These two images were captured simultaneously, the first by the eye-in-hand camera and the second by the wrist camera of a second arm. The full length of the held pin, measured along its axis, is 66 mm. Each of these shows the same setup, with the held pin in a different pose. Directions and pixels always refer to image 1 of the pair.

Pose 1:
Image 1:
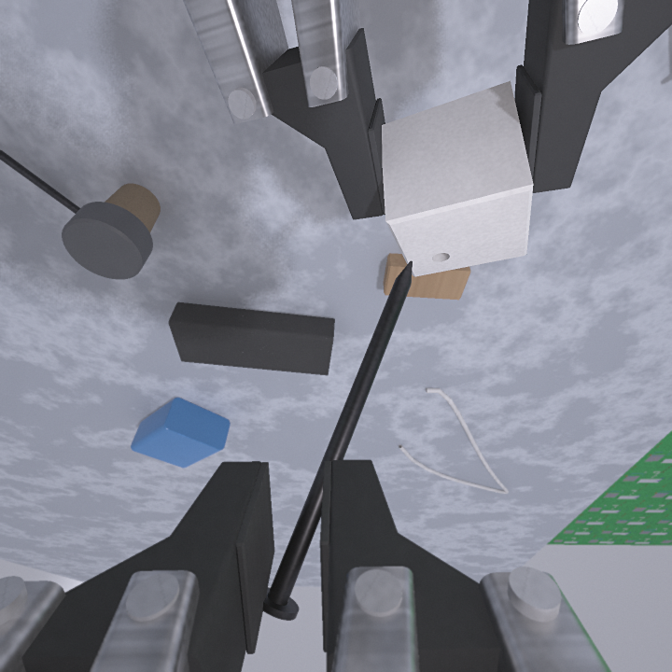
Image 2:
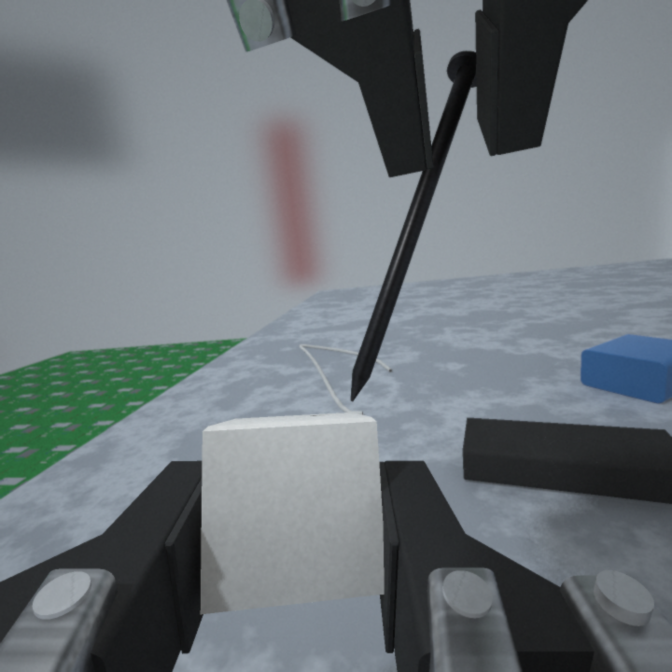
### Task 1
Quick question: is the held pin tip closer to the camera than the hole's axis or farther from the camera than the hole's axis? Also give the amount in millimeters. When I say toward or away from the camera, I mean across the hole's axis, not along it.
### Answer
Closer, 4.3 mm
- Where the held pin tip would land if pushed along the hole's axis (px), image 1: (410, 251)
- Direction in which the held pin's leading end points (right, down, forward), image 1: [0.38, -0.88, 0.30]

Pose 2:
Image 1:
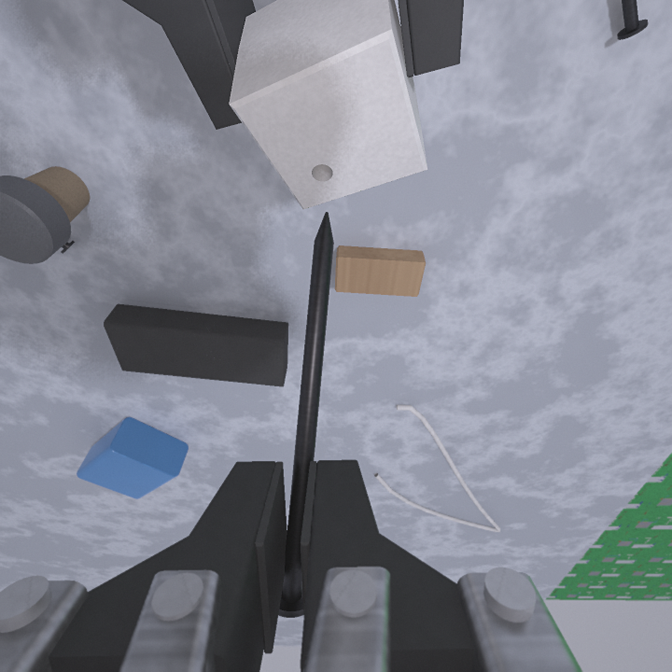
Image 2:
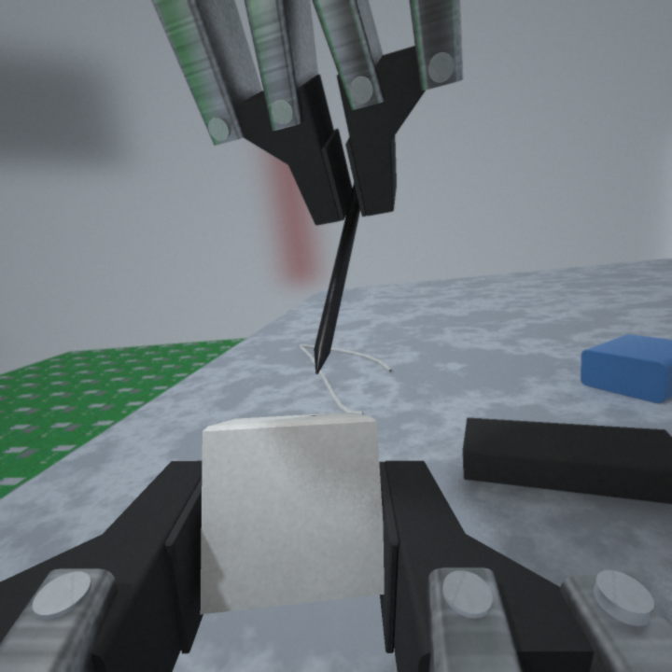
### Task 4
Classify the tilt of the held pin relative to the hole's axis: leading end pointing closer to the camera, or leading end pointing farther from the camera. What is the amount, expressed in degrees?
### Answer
Closer, 24°
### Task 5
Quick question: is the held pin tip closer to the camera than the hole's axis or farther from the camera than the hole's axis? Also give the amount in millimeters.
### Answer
Farther, 1.2 mm
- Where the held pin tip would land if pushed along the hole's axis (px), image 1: (326, 178)
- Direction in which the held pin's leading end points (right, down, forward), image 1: [0.09, -1.00, 0.02]
